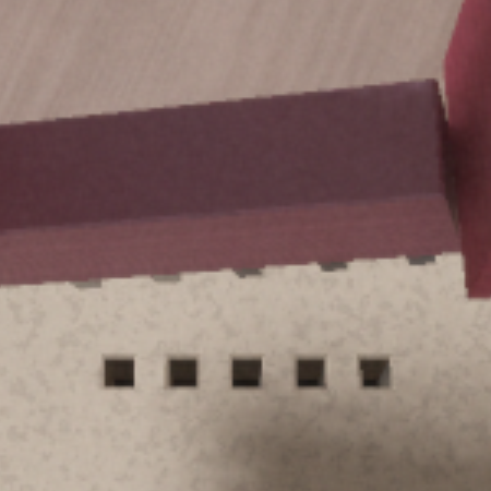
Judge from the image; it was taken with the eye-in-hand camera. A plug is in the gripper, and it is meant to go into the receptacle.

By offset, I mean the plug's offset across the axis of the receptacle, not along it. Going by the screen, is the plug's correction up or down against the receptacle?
The correction is down on the screen.
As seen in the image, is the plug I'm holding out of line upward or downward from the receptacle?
upward
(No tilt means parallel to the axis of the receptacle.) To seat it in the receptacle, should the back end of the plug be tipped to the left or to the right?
right
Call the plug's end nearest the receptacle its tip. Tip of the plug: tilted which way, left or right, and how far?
13° to the right
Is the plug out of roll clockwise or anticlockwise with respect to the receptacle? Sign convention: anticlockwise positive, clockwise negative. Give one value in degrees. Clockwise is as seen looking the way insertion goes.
0
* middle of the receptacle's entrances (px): (247,371)
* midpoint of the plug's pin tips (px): (251,264)
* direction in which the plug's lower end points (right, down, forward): [0.27, 0.33, 0.91]
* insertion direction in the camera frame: [0.03, 0.35, 0.94]
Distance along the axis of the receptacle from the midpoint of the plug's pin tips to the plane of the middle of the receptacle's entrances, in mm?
Hard to tell when looking along the axis: probably 35 to 53 mm. A side view would help.
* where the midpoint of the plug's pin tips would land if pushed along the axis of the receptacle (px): (247,360)
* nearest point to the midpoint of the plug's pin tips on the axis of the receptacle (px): (250,279)
